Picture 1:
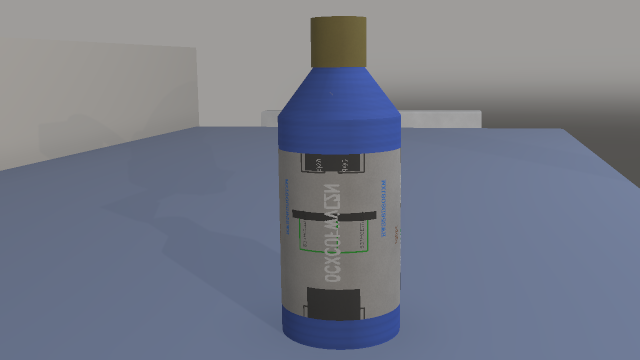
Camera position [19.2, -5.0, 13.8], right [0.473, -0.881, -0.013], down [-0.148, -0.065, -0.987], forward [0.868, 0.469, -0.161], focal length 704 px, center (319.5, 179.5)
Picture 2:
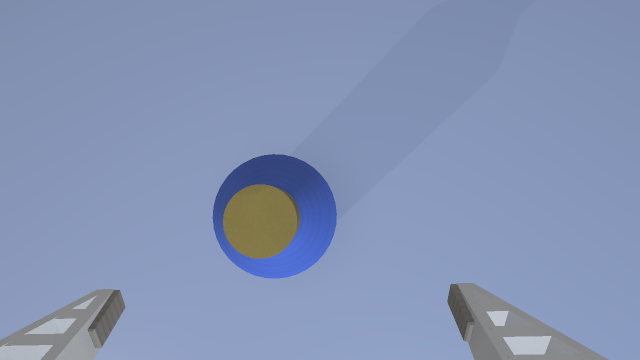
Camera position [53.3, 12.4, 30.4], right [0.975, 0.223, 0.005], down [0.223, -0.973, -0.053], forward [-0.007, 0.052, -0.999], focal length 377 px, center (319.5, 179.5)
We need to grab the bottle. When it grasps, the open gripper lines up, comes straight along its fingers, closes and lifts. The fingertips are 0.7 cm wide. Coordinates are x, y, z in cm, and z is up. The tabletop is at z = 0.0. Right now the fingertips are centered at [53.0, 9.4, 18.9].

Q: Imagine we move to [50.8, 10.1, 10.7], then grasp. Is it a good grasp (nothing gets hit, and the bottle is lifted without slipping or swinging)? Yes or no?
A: Yes
